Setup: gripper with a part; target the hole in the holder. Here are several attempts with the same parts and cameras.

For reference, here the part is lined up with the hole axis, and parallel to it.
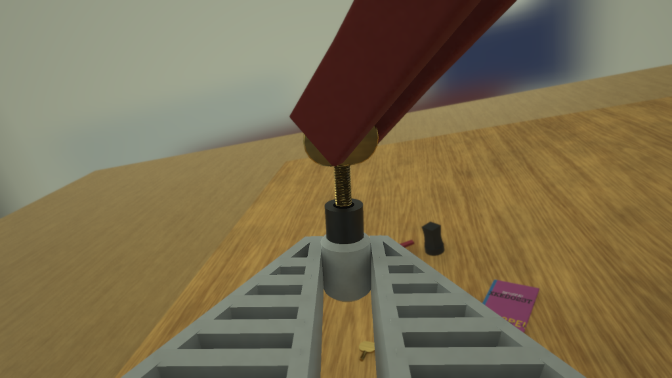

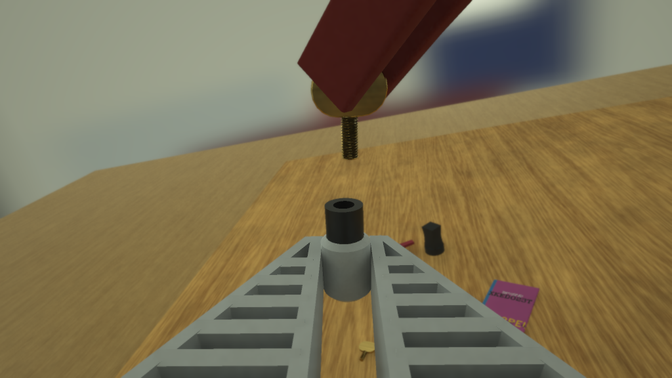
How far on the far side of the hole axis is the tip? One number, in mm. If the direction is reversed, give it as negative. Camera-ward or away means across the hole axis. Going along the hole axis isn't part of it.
2.7
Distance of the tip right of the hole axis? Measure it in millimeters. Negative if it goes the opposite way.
1.9
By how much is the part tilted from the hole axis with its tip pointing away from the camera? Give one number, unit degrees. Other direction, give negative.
2
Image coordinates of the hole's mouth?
(343, 204)
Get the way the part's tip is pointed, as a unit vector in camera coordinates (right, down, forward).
[0.02, 0.93, 0.37]
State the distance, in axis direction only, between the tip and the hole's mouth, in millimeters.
10.8

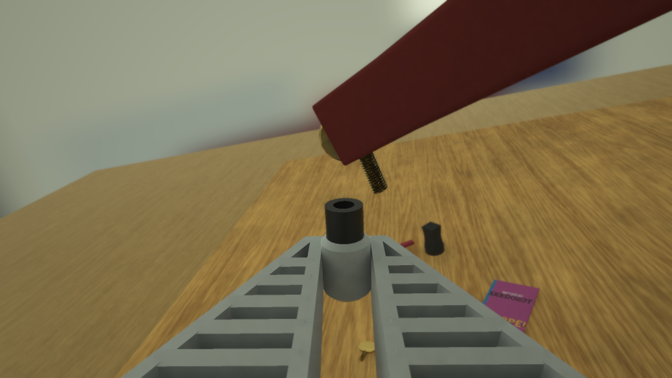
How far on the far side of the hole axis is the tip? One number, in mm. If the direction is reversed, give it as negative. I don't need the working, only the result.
2.5
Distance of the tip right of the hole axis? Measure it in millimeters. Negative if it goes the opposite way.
8.9
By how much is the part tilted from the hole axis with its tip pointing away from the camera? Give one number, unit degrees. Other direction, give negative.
-1
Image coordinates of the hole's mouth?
(343, 204)
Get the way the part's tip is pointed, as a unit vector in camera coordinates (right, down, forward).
[0.40, 0.88, 0.27]
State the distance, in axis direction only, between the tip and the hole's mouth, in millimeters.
2.5

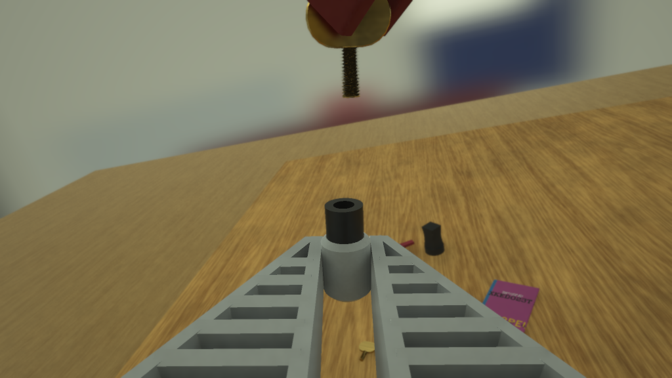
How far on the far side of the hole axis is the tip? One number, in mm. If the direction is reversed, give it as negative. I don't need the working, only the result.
-1.9
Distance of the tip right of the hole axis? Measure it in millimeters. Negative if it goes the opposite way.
2.7
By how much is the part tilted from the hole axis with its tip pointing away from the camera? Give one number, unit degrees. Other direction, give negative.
0
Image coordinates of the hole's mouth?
(343, 204)
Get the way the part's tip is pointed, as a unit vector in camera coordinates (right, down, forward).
[0.05, 0.94, 0.33]
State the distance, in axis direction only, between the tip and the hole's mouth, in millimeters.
25.2

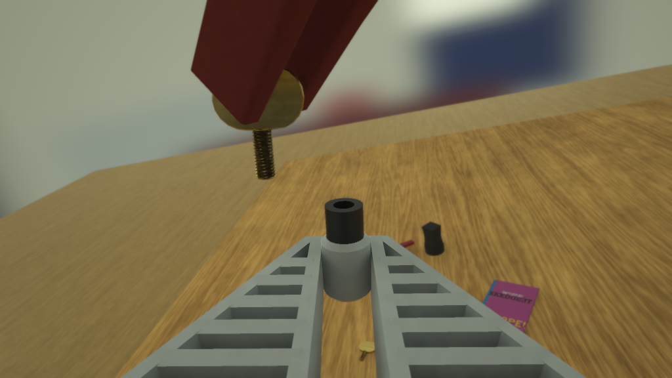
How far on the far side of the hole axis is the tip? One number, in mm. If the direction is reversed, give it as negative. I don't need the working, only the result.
-9.7
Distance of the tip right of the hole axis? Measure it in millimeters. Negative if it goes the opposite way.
-16.5
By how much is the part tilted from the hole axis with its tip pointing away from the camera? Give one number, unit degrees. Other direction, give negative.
1
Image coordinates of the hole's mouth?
(343, 204)
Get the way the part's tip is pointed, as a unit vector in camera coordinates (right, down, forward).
[0.02, 0.94, 0.35]
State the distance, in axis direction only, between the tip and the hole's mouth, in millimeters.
11.3

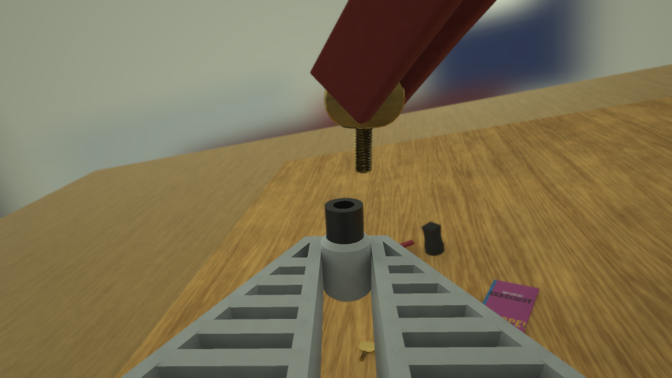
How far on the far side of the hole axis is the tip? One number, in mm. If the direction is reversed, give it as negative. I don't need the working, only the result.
-2.6
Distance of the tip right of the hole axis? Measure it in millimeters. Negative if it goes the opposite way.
4.7
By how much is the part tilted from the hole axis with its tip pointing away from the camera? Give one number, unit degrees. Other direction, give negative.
2
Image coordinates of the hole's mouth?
(343, 204)
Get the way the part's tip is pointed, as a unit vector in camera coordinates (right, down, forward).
[0.01, 0.93, 0.36]
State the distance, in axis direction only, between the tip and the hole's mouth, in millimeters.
9.1
